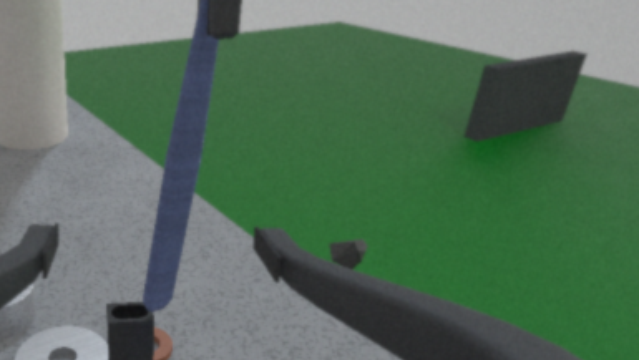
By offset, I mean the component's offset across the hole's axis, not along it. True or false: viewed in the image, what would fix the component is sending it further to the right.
False

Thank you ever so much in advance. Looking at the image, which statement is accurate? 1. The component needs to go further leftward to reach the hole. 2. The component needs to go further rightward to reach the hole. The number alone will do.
1

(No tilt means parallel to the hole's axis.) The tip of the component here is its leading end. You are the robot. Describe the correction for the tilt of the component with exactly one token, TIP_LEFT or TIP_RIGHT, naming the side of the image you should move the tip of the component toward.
TIP_RIGHT

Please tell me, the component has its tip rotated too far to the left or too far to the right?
Too far to the left.

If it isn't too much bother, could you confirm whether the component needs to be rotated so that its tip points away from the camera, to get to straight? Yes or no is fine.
No

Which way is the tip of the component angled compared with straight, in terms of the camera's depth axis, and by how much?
Away from the camera, 4°

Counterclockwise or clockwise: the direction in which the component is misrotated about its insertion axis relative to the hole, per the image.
counterclockwise
